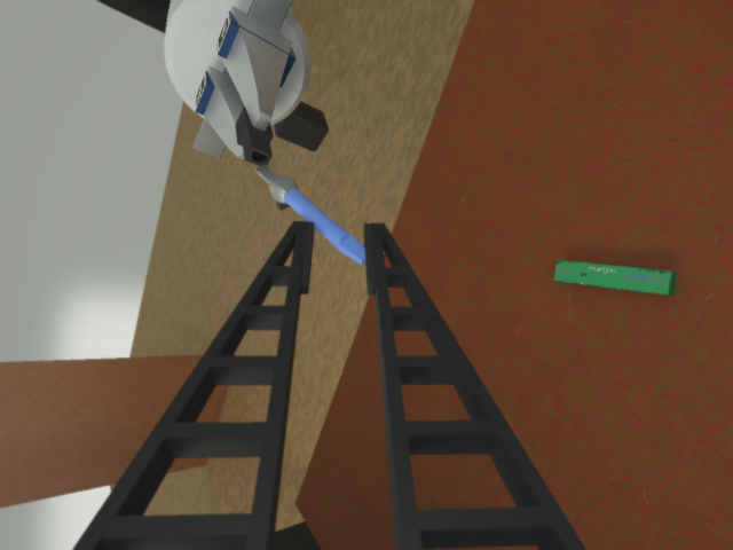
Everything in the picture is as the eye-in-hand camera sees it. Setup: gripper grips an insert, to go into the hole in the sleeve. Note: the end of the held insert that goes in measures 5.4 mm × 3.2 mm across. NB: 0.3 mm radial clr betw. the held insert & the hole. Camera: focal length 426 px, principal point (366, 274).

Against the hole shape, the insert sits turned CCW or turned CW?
CCW
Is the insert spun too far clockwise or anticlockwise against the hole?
anticlockwise
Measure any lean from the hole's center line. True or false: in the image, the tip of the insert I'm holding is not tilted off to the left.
False
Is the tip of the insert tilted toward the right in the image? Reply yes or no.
no
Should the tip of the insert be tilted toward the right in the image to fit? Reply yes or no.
yes
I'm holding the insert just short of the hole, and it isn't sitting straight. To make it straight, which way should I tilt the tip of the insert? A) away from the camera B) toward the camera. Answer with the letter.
A
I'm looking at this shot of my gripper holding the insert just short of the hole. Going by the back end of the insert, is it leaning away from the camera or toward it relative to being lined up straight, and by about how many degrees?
Away from the camera, 4°
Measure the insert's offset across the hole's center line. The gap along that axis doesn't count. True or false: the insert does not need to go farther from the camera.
True
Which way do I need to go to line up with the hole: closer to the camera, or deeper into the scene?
Closer to the camera.
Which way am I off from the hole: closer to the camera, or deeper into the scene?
Deeper into the scene.
